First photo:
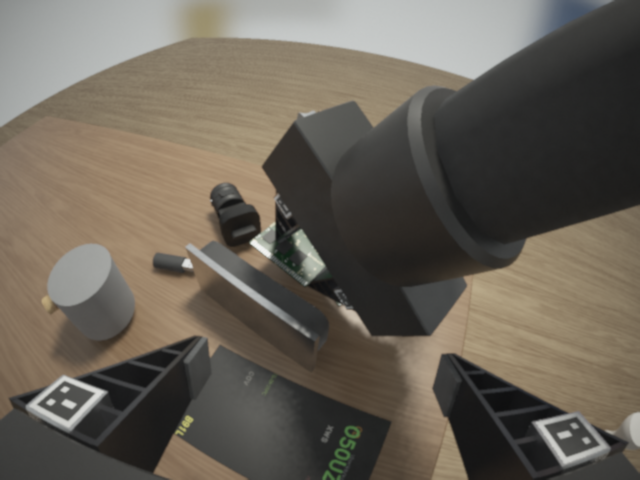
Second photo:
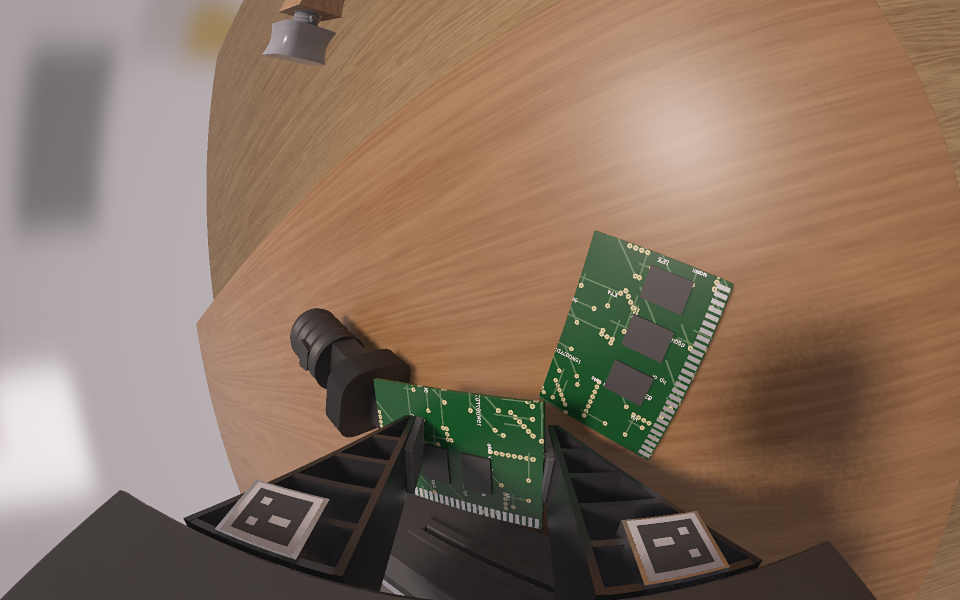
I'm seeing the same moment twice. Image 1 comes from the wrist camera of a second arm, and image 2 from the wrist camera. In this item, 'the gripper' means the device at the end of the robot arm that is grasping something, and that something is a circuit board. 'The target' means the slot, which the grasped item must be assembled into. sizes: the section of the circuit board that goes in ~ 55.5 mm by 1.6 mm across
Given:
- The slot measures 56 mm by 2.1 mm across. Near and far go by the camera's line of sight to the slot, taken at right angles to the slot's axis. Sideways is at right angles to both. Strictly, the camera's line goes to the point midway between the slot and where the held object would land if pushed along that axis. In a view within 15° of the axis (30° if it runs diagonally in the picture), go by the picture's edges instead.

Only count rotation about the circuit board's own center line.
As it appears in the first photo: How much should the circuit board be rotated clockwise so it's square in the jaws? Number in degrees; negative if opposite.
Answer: +25.7
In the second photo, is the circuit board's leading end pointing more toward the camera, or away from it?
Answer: Away
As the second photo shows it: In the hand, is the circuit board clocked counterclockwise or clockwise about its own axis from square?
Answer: Clockwise
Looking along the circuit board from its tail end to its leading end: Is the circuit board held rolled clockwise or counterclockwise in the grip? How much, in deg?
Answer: Clockwise, 25.7 degrees
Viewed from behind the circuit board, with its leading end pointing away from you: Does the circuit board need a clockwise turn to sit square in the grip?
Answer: No
